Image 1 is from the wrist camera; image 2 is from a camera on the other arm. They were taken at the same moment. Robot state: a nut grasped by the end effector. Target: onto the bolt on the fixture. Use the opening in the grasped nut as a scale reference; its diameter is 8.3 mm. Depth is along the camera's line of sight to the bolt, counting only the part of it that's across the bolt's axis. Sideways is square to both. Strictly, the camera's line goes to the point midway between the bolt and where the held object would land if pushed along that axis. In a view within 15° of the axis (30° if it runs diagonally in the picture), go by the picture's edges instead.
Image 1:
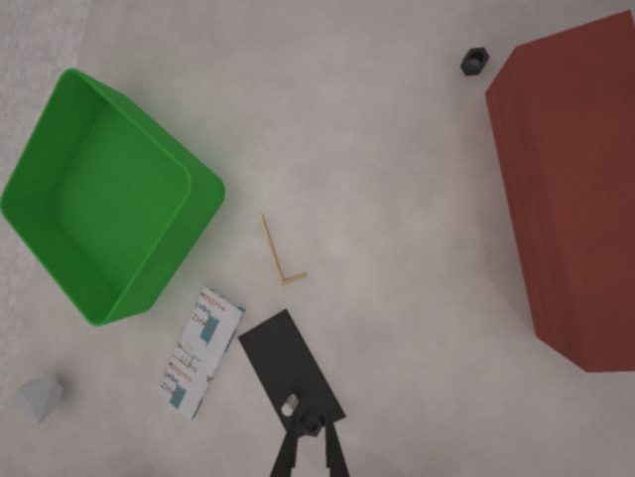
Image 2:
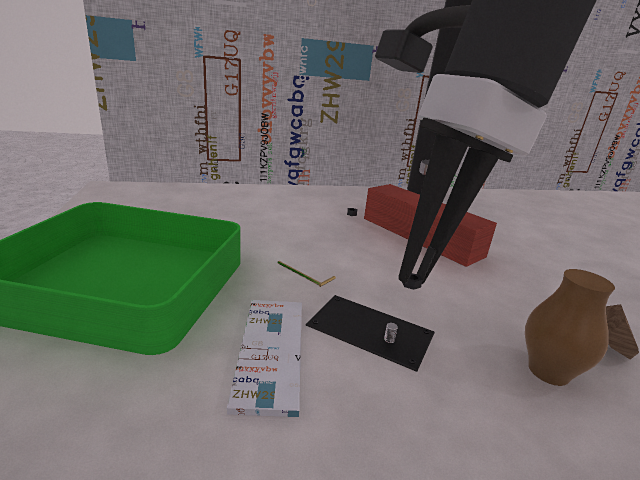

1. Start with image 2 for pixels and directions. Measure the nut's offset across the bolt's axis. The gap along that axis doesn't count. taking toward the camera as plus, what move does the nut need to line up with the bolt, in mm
+28.4 mm
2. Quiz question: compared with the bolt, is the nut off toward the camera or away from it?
Away from it
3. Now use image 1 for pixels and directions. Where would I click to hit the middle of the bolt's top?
(286, 410)
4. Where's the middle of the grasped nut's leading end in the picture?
(313, 417)
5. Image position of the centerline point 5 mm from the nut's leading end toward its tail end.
(311, 422)
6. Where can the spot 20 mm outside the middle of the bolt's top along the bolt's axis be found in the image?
(274, 431)
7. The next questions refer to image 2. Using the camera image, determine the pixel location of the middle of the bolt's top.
(392, 325)
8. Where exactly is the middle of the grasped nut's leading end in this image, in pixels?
(411, 285)
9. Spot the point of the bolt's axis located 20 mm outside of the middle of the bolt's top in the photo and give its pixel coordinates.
(396, 302)
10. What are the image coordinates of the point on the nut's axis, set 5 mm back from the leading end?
(412, 279)
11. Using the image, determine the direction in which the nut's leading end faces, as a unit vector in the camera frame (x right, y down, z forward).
[-0.05, 0.92, 0.38]
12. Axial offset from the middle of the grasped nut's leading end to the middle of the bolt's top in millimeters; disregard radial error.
20.1 mm
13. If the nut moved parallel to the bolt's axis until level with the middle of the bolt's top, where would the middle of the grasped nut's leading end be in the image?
(406, 307)
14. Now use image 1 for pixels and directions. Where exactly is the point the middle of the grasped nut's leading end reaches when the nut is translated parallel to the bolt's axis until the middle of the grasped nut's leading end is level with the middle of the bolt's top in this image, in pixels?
(322, 396)
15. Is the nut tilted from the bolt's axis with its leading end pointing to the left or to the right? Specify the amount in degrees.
right, 2 degrees
